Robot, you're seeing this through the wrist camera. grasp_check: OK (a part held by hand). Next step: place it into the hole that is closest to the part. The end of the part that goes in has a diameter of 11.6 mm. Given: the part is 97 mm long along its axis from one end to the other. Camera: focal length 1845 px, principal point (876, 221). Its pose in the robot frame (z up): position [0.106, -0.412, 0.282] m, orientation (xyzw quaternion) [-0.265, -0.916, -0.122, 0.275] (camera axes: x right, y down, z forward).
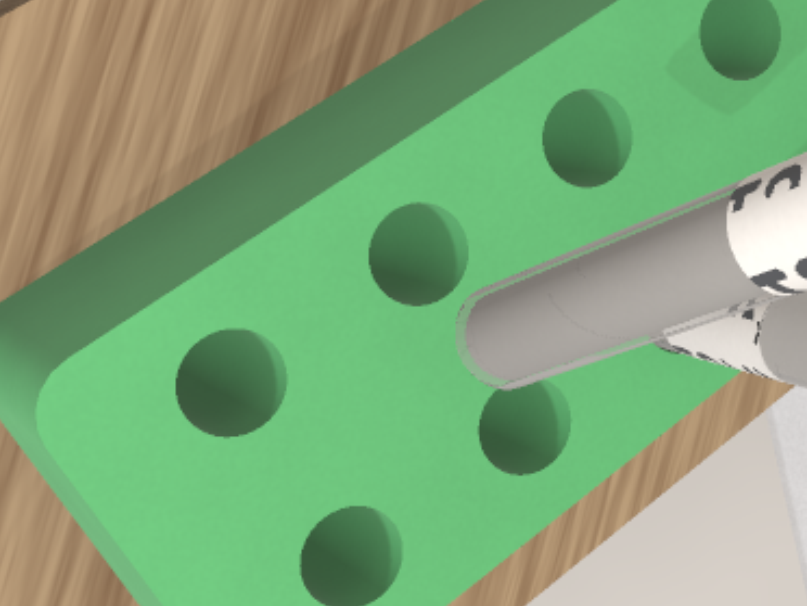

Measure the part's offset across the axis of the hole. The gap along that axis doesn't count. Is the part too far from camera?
Yes
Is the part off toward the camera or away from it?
away
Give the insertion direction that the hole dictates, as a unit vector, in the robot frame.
[0.00, 0.00, -1.00]
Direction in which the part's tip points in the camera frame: [-0.68, 0.25, 0.69]
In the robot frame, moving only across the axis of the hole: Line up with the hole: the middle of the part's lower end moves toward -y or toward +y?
-y
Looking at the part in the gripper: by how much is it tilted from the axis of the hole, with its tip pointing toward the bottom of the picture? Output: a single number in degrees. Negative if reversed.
21
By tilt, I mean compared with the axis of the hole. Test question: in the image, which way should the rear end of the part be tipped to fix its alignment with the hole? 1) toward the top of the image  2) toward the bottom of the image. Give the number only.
2
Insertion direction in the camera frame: [-0.57, -0.08, 0.82]
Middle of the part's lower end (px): (497, 339)
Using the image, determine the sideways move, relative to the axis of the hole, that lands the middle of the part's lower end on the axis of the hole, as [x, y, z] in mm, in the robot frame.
[-2.7, -7.3, 0.0]
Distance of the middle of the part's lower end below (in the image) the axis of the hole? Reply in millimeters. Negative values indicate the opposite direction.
6.8
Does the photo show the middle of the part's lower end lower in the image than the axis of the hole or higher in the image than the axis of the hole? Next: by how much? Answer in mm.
6.8 mm lower
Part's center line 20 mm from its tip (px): (601, 299)
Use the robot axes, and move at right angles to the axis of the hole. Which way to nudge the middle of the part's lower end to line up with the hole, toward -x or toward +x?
-x
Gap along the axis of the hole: 19.2 mm
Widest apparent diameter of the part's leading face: 95 px
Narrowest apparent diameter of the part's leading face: 80 px
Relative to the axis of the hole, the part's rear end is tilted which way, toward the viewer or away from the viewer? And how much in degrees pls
4° away
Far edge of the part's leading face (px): (537, 351)
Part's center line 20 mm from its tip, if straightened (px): (576, 364)
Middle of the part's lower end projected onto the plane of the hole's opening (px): (432, 318)
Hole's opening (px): (419, 254)
